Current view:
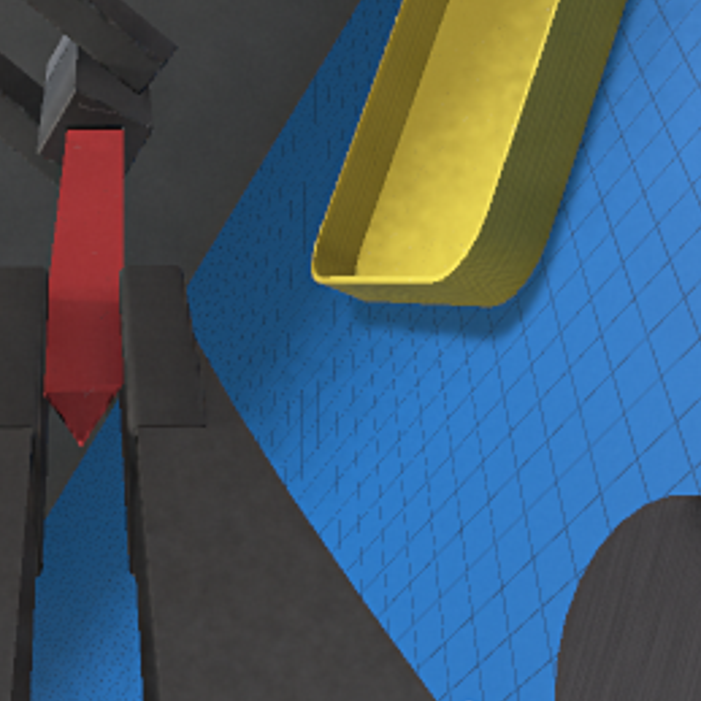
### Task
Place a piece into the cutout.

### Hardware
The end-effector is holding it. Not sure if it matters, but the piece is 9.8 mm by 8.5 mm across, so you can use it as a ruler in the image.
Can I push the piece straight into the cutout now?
Yes. It's lined up and straight, so push it straight in.
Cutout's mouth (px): (94,142)
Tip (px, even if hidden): (95,143)
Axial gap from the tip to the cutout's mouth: 0.8 mm
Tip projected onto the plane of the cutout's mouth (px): (95,142)
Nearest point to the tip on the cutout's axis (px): (94,143)
